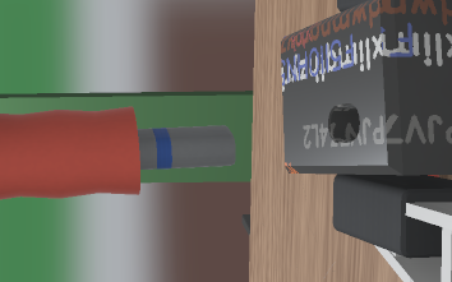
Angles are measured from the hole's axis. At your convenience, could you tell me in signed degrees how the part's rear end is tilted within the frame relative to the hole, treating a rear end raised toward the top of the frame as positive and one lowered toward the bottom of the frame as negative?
-3°
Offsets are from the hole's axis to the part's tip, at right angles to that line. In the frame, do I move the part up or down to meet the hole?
up
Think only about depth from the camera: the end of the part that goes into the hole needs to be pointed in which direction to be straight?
Away from the camera
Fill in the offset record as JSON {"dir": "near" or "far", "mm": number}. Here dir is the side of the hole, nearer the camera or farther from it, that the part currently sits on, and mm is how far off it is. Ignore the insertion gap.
{"dir": "near", "mm": 1.2}
